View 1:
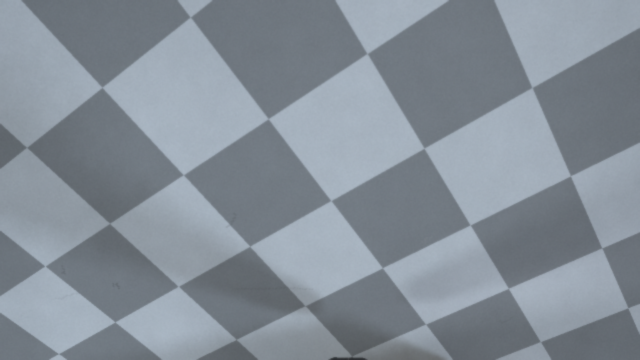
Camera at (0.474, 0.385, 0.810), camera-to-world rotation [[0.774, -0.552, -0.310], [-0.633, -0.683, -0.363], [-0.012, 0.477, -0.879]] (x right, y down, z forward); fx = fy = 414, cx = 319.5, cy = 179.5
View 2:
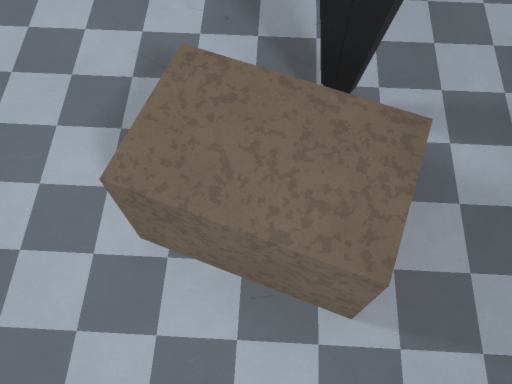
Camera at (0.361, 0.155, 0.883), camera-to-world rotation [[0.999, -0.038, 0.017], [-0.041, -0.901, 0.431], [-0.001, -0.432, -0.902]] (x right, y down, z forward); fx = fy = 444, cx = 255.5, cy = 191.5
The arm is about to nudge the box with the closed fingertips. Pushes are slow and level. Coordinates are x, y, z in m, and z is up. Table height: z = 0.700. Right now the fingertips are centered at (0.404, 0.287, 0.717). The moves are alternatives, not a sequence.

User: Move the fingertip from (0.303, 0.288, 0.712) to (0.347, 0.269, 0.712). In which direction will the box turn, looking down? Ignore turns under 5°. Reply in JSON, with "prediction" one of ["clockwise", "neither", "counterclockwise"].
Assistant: {"prediction": "clockwise"}

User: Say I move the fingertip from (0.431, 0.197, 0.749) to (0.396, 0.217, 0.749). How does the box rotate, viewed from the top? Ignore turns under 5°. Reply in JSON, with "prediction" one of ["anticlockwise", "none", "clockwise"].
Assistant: {"prediction": "none"}

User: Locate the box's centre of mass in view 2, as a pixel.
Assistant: (269, 185)

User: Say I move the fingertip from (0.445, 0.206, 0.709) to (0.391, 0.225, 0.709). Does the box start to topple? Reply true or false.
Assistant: false

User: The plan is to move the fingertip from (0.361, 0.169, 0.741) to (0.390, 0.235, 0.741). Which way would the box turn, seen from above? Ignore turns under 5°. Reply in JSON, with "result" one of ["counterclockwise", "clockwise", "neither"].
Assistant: {"result": "counterclockwise"}

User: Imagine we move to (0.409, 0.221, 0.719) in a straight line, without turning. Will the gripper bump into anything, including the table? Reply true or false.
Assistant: true

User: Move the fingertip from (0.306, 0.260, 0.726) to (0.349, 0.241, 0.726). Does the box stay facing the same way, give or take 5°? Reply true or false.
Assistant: true

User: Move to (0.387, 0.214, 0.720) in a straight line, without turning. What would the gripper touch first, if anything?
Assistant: The box

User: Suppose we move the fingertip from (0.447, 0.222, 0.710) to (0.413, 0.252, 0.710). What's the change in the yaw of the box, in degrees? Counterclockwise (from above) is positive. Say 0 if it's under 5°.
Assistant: 21

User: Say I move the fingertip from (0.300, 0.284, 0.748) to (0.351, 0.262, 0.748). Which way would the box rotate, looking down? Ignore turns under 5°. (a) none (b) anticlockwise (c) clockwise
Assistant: c

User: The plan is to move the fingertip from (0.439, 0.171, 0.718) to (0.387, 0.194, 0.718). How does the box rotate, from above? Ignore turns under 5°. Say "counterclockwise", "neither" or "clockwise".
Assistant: clockwise
